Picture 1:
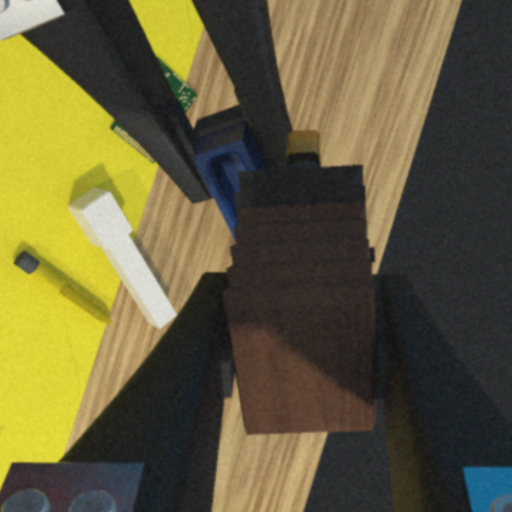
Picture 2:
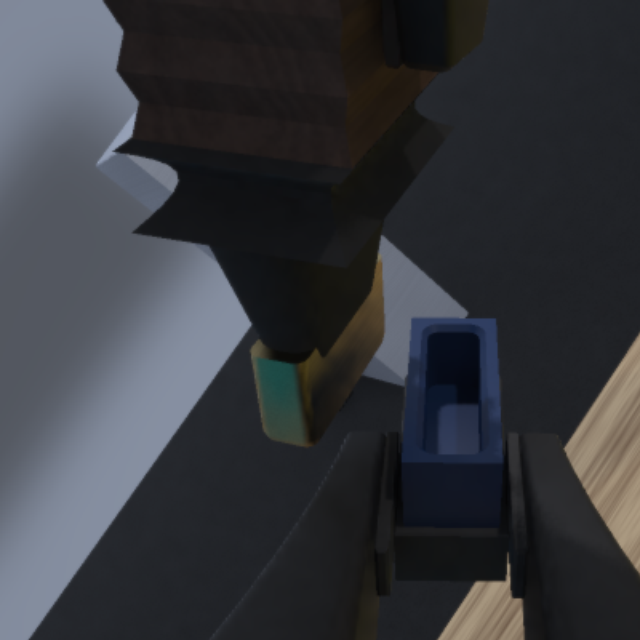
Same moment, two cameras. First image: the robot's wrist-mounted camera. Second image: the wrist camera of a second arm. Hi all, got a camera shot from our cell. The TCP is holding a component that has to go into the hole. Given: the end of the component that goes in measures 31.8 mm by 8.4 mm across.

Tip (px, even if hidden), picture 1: [307, 181]
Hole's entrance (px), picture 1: [244, 206]
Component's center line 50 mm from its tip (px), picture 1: [305, 286]
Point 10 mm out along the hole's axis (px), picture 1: [242, 224]
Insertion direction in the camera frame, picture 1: [0.01, -0.59, 0.81]
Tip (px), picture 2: [328, 384]
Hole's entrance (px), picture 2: [453, 383]
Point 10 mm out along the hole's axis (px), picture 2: [453, 329]
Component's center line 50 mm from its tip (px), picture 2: [295, 50]
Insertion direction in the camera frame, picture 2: [0.01, 0.74, 0.67]
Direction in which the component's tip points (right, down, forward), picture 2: [0.01, 0.74, 0.67]
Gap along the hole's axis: 0.001 m
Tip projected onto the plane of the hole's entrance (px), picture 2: [329, 388]
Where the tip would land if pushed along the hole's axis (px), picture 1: [307, 180]
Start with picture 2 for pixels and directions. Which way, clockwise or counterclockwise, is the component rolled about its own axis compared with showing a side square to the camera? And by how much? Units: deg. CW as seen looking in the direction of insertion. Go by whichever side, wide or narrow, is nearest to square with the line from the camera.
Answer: Clockwise, 25.9°
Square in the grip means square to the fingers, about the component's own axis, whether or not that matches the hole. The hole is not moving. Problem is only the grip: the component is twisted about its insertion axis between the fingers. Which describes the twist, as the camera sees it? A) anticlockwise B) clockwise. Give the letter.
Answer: A
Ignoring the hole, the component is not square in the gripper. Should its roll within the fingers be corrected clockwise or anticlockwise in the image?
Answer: Clockwise
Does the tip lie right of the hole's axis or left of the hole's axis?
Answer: Left
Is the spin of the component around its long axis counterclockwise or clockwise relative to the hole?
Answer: Clockwise
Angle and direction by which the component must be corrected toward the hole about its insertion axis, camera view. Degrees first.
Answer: 16.6° counterclockwise
